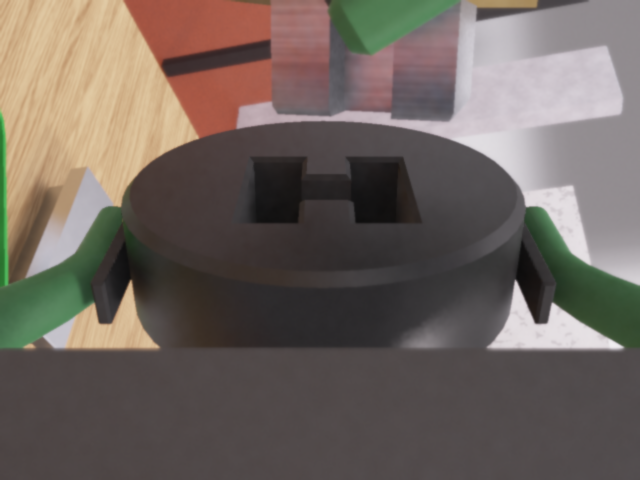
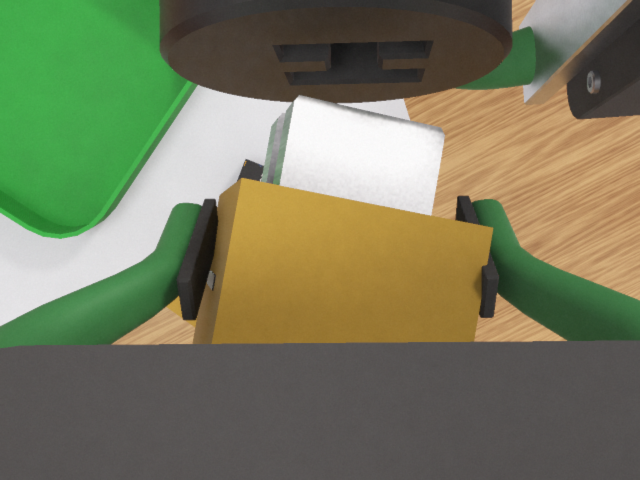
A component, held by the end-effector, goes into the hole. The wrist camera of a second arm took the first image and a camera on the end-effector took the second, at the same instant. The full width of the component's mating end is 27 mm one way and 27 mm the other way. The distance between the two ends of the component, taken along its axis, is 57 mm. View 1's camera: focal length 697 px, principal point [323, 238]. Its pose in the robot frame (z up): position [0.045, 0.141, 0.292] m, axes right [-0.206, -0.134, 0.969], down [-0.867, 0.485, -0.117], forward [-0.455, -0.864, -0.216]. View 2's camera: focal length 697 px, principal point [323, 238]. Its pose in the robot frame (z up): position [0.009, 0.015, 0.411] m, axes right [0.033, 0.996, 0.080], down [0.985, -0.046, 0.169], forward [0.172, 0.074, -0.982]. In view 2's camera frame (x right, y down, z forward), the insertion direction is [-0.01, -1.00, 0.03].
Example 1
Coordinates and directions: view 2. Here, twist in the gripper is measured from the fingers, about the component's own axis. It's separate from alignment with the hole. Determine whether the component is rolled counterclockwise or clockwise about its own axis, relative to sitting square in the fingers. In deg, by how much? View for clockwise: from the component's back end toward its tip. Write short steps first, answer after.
Across its tip, its midline runs from [286, 108] to [415, 137]
Square in the fingers, that would run from [285, 111] to [419, 134]
So it's rolled about 14° clockwise
Final answer: 14° clockwise
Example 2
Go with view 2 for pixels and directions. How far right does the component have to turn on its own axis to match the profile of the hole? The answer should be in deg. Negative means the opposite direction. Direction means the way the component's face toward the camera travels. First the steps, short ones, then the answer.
Across its tip, its midline runs from [286, 108] to [415, 137]
Matched to the hole, that would run from [286, 112] to [419, 134]
So it's rolled about 16° right
Final answer: -16
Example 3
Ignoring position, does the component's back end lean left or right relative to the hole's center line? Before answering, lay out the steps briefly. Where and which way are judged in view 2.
Tip at [352, 123]
30 mm back along its center line: [324, 279]
If it were straight, that would be at [354, 282]
The difference has a component of 29.4 px left
At about 5.33 px/mm, that's 29.4 / 5.33 = 5.5 mm
Its back end leans asin(5.5 / 30) = 11° that way, so its tip points right
Final answer: left
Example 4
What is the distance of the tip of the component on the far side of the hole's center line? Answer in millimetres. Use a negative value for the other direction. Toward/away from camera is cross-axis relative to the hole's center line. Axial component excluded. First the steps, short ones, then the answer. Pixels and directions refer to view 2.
View 2: tip at [352, 123], hole at [353, 65]
View 1: tip at [378, 109], hole at [326, 186]
Let g be the gap along the axis, d the offset away from view 2's camera, and s the offset to the right in view 2
s ≈ -0.4 mm
In view 2 it looks 10.6 mm out along the axis: 0.96 g + 0.27 d = 10.6
In view 1 it looks 8.5 mm across the axis (right is positive): -1.0 d - 0.01 s = 8.5
Solving: g = 13.4 mm, d = -8.5 mm
Final answer: -8.5
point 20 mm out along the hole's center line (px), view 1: [326, 69]
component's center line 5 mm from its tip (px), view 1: [379, 78]
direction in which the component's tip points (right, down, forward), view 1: [-0.01, 0.96, 0.28]
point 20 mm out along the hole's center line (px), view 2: [355, 164]
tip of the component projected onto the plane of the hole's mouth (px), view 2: [351, 52]
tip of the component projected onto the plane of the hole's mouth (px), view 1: [375, 185]
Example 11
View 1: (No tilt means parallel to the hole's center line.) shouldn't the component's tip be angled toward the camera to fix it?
no
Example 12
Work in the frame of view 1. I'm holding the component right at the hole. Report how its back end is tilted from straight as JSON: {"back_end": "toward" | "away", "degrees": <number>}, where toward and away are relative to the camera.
{"back_end": "away", "degrees": 11}
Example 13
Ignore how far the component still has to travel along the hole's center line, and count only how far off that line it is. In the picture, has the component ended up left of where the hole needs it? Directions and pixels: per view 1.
No
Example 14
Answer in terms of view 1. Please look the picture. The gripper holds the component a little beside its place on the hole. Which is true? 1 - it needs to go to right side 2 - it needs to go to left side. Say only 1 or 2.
2
